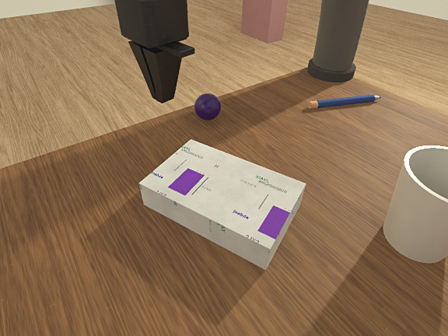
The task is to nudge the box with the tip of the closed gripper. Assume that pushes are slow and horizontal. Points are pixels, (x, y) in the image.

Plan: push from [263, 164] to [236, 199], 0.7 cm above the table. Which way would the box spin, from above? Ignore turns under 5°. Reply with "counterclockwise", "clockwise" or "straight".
clockwise
